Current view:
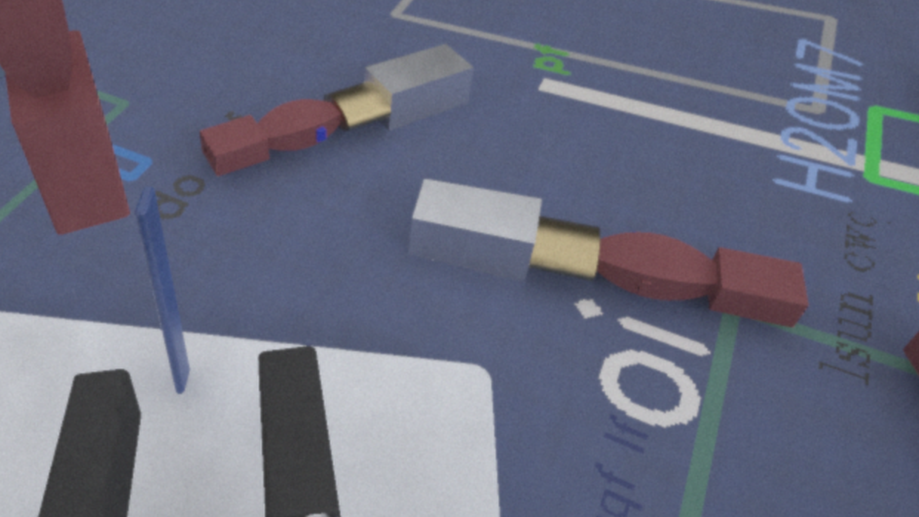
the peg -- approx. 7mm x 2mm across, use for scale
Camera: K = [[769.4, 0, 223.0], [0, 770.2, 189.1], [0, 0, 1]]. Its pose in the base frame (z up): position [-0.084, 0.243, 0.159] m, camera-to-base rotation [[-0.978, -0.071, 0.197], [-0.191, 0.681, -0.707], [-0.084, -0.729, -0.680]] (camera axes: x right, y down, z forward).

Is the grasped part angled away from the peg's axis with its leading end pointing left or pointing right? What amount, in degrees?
right, 2°

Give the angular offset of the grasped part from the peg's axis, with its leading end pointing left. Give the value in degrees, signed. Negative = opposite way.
-2

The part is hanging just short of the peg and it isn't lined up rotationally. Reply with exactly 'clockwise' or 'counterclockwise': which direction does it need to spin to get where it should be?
clockwise

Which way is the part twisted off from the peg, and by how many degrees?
Counterclockwise, 26°

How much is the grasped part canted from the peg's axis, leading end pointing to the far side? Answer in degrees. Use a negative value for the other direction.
+4

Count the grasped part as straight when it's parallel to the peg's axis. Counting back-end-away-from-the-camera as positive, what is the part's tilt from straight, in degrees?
-4 degrees

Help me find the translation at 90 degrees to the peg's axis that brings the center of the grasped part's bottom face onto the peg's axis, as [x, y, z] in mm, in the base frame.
[3.1, -23.6, 0.0]

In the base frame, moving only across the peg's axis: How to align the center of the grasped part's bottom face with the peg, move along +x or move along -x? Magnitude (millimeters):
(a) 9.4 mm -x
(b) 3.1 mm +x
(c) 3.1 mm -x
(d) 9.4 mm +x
b

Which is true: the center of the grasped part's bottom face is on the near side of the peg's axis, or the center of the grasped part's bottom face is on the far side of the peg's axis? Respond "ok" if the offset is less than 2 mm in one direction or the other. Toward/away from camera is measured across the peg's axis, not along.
near side

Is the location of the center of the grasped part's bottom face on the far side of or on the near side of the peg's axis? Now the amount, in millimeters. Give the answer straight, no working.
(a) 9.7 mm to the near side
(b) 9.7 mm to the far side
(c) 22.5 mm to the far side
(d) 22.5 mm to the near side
d

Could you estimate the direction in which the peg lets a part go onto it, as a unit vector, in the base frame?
[0.00, 0.00, -1.00]

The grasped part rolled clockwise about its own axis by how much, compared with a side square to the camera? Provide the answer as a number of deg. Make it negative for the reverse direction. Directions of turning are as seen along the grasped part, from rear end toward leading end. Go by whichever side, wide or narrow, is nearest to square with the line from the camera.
+5

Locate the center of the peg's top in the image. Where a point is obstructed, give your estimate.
[144, 198]

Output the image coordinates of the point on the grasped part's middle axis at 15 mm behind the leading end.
[53, 91]

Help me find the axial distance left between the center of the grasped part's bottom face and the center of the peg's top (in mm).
24.8 mm

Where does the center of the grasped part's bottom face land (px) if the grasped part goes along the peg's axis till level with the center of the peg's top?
[121, 313]
